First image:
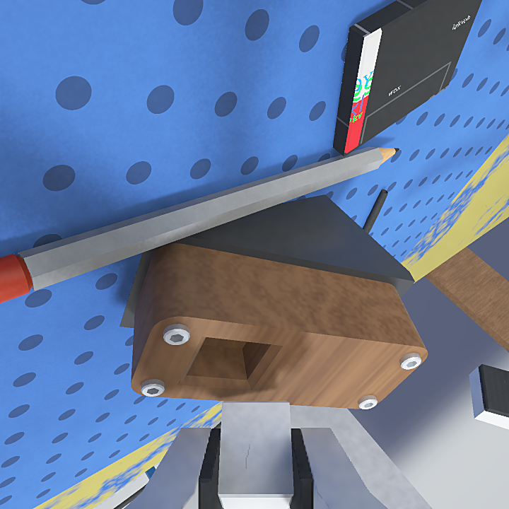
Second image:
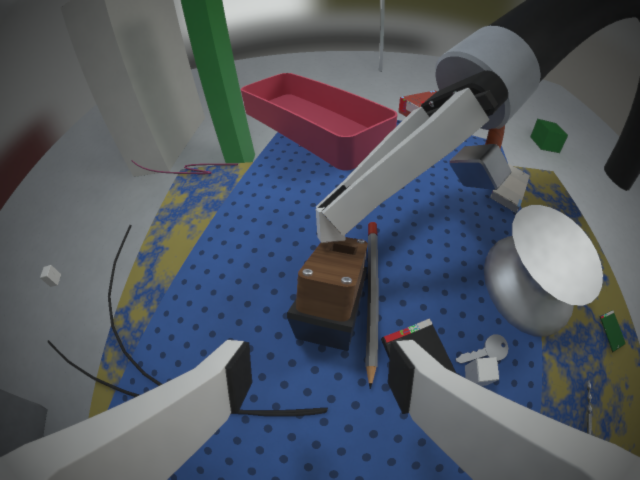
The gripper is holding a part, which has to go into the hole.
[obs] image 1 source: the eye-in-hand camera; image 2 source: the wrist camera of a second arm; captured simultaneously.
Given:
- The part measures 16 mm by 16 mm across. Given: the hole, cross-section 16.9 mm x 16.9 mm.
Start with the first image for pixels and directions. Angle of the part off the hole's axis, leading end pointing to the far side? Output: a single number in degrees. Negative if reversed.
-8
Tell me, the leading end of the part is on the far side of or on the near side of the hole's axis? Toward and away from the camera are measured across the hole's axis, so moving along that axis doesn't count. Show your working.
The first image: leading end at (255, 411), hole at (229, 365)
The second image: leading end at (331, 239), hole at (342, 247)
Let g be the gap along the axis, d the offset away from the first image's camera, and s the offset to the right in the first image
s ≈ 4.9 mm
In the first image it looks 12.1 mm out along the axis: 0.85 g + 0.53 d - 0.01 s = 12.1
In the second image it looks -8.6 mm across the axis (right is positive): -0.95 d + 0.31 s = -8.6
Solving: g = 7.7 mm, d = 10.7 mm
Answer: far side
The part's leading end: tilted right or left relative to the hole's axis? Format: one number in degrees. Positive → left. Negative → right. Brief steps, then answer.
Leading end at (255, 411)
20 mm back along its center line: (255, 500)
If it were straight, that would be at (269, 496)
The difference has a component of 14.2 px left
At about 4.5 px/mm, that's 14.2 / 4.5 = 3.2 mm
Its tail end leans asin(3.2 / 20) = 9° that way, so its leading end points right
Answer: -9
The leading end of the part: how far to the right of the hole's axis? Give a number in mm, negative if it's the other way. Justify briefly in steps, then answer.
Leading end at (255, 411), hole at (229, 365)
Gap along the axis ≈ 7.7 mm
Pushed straight in, it lands at (251, 384)
Its miss has a component of 19.2 px right
Scale that way ≈ 3.91 px/mm
Offset = 19.2 / 3.91 = 4.9 mm
Answer: 4.9
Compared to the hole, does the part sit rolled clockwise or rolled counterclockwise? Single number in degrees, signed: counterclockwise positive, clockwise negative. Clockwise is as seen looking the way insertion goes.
23
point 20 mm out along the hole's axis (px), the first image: (239, 445)
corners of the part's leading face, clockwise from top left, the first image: (224, 400), (286, 400), (283, 421), (228, 421)
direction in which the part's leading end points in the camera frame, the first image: [0.00, -0.79, 0.62]
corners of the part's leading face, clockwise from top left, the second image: (318, 237), (339, 235), (344, 240), (321, 242)
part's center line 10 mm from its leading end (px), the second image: (330, 224)
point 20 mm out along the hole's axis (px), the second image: (346, 220)
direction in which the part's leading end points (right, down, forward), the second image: [0.06, 0.97, 0.23]
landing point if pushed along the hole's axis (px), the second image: (329, 249)
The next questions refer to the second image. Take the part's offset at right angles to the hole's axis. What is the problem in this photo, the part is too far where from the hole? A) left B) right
A
